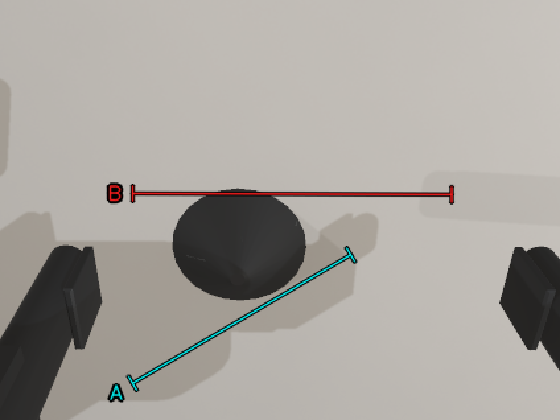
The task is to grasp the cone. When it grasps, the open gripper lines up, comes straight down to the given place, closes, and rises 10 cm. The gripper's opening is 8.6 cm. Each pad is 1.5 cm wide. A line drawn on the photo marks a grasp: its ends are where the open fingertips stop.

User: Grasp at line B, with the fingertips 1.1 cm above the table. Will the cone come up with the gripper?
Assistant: No.
